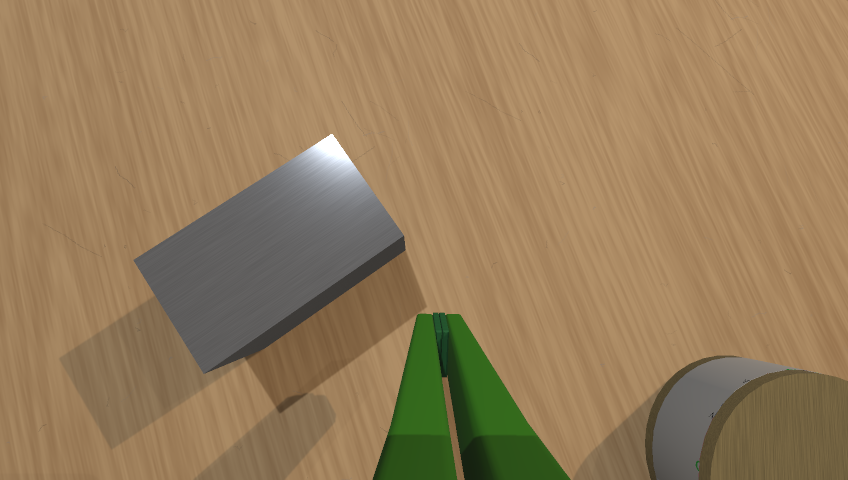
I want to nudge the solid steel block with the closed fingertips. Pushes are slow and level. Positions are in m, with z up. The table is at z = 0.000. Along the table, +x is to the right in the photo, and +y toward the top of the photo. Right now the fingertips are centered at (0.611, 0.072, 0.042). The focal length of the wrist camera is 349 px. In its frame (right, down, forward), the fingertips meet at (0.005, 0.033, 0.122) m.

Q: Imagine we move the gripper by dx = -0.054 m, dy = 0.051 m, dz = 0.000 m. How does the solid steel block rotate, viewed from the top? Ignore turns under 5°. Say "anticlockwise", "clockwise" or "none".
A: anticlockwise

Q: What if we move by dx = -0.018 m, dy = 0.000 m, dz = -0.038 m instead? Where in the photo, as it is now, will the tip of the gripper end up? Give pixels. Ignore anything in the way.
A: (391, 322)
